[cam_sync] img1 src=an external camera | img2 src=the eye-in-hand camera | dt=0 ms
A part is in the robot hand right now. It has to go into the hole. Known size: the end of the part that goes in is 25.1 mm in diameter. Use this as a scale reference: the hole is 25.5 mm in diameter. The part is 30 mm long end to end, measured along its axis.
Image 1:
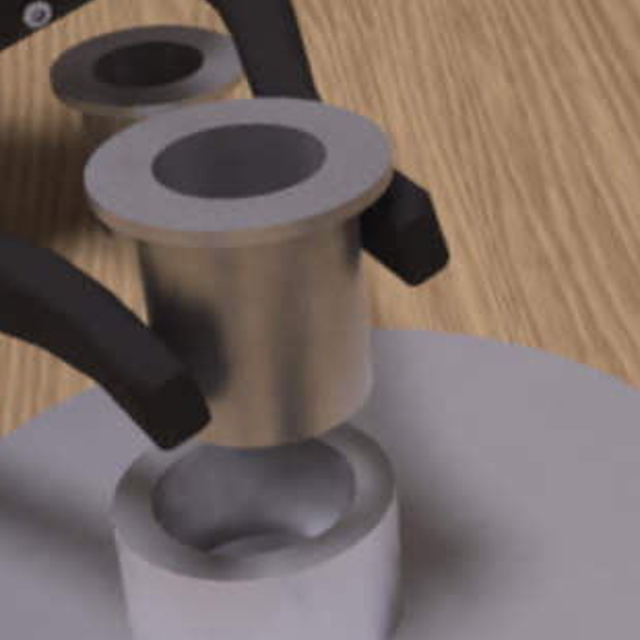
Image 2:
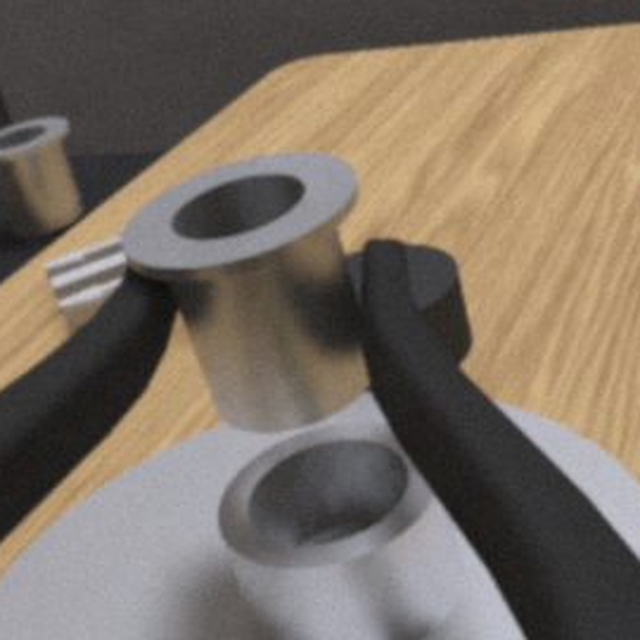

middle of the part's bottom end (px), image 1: (266, 387)

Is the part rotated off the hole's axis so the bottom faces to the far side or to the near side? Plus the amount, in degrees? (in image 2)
far side, 2°

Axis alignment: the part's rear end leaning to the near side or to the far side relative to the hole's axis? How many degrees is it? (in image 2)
near side, 2°
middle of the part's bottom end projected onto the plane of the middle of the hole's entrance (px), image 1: (279, 504)
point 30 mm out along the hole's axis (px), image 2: (278, 322)
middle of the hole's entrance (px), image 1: (254, 490)
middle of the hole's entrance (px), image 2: (327, 489)
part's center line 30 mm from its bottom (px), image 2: (238, 206)
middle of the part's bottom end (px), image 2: (294, 381)
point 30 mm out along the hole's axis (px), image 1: (229, 285)
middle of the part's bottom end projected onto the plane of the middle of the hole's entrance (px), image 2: (321, 473)
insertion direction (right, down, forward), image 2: [0.23, 0.88, 0.42]

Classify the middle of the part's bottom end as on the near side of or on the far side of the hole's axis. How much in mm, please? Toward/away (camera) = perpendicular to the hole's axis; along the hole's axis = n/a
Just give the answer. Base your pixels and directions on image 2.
far side, 4.6 mm

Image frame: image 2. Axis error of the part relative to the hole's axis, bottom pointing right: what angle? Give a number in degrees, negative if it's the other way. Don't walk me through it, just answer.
1

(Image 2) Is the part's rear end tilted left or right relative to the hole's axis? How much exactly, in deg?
left, 1°
